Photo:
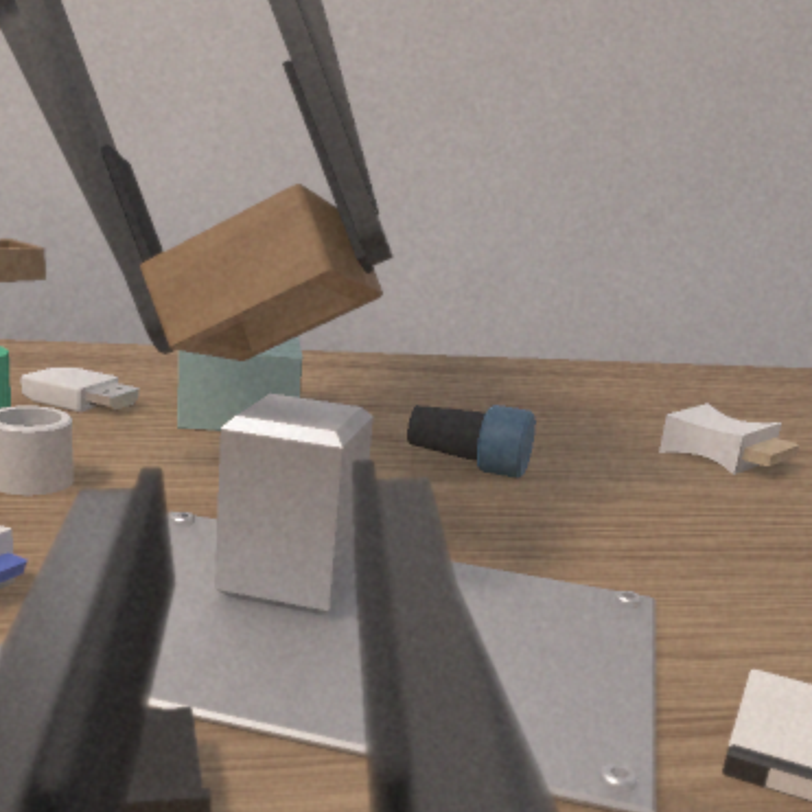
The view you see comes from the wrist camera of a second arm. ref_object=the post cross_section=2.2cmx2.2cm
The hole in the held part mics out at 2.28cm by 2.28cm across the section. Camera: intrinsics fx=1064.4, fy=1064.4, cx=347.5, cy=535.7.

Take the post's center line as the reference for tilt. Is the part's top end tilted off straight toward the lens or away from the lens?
Away from the lens, 25 degrees.
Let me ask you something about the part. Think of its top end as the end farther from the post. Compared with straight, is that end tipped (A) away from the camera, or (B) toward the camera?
A
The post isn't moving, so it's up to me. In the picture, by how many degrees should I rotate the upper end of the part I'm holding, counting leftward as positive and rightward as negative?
-24°
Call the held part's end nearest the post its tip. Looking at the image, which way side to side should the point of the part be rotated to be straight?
Left
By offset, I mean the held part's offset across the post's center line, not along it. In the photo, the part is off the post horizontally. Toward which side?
The left side
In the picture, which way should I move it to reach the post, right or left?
right
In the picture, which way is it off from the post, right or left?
left
